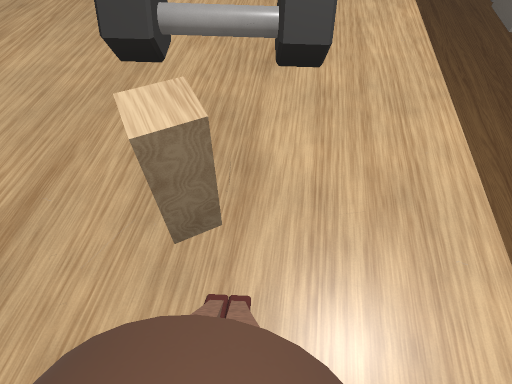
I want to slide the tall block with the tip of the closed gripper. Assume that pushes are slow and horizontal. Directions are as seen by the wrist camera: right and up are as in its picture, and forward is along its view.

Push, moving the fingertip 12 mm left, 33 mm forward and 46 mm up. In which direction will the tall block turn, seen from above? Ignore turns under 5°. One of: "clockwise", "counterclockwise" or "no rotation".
counterclockwise

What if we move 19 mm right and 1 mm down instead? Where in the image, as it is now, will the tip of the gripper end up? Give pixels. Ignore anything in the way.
[271, 314]
